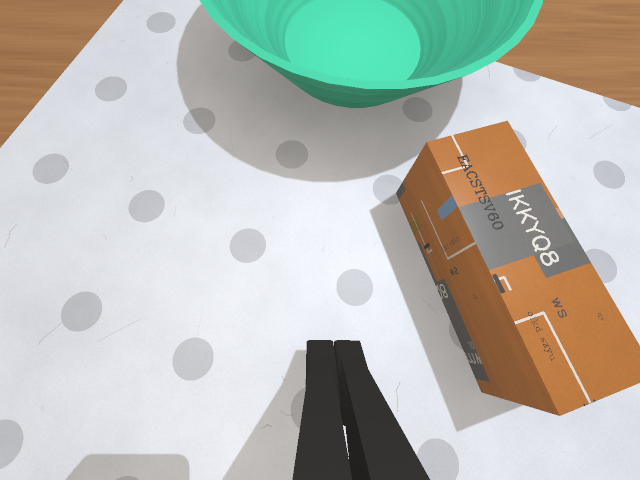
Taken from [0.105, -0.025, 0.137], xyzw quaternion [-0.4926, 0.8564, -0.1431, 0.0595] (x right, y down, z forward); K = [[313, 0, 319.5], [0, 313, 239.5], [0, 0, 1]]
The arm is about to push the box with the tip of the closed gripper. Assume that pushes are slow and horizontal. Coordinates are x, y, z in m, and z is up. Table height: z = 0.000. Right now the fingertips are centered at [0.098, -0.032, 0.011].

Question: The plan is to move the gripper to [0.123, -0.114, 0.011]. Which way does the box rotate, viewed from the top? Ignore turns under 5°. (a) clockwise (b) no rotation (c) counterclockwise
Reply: a

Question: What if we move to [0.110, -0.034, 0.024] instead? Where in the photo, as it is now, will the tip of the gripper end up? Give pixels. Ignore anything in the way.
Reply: [324, 313]

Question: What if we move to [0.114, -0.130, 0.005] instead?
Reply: [491, 203]

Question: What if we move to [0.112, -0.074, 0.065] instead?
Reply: [466, 212]
